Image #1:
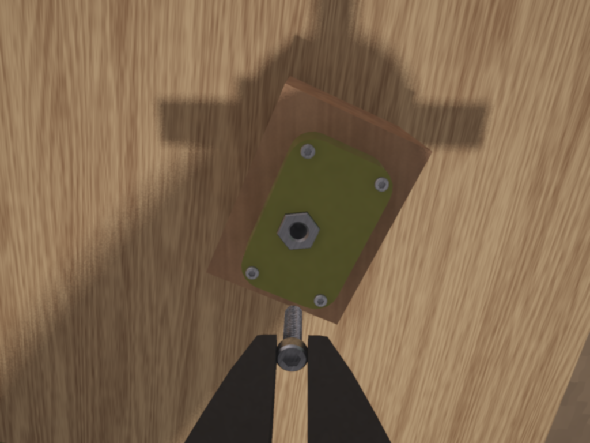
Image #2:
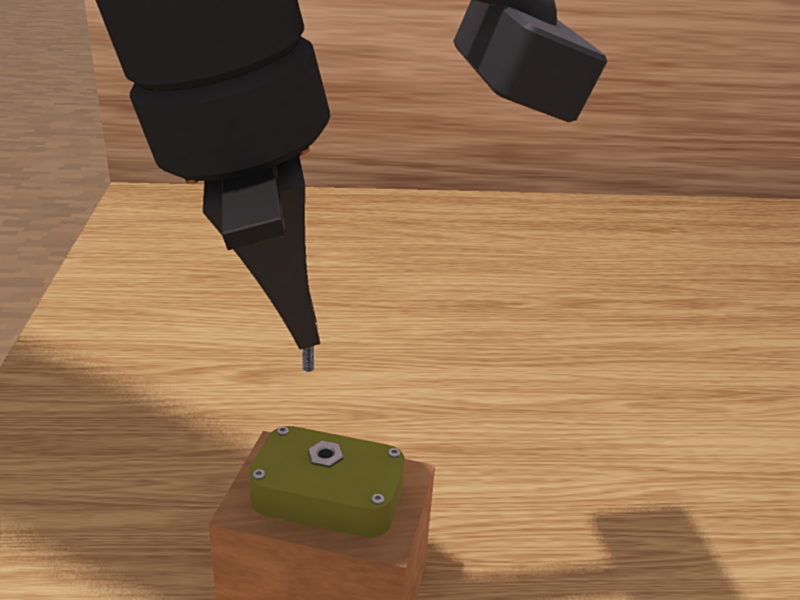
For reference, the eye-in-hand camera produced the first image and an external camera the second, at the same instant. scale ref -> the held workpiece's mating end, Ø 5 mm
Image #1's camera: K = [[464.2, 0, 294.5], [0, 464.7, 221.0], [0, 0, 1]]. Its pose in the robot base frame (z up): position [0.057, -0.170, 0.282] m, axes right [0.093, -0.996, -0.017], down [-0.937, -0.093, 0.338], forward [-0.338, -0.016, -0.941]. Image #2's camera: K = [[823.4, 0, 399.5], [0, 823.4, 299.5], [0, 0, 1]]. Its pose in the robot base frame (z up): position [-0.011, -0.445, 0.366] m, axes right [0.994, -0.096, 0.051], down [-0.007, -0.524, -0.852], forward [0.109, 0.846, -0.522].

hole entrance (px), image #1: [298, 232]
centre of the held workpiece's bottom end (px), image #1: [293, 312]
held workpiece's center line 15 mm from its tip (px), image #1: [292, 343]
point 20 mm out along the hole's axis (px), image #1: [297, 254]
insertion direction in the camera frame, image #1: [0.02, -0.34, 0.94]
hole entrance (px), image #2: [325, 452]
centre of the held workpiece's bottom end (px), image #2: [308, 368]
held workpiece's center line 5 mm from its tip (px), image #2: [308, 358]
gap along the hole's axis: 44.8 mm
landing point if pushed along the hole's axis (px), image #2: [309, 452]
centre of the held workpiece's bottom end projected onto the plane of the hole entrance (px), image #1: [295, 249]
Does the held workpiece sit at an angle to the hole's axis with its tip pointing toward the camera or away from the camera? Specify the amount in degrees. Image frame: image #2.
0 deg
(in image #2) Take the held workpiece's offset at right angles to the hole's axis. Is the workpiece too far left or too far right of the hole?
left
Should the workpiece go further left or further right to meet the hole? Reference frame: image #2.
right
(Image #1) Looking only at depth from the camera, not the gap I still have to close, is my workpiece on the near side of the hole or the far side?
It's on the far side.
